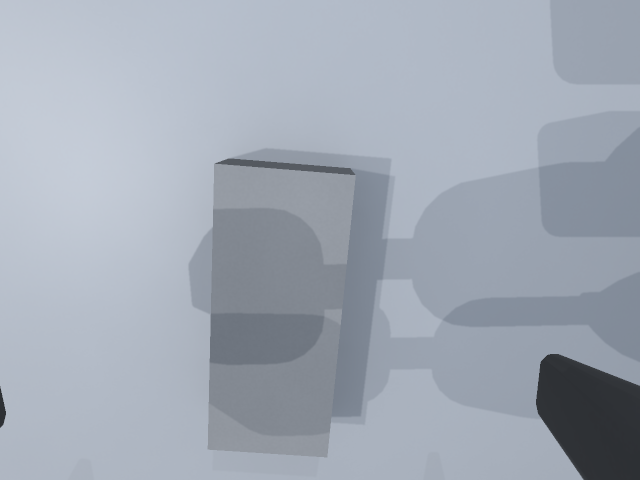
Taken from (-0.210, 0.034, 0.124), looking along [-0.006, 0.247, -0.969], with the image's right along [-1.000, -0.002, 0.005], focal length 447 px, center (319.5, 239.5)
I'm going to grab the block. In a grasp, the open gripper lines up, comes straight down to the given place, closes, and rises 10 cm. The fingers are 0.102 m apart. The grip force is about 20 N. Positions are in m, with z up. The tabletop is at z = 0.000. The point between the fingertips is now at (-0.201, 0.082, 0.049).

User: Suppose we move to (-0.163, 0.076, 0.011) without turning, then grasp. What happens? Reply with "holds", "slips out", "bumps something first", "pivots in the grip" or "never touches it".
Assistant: bumps something first
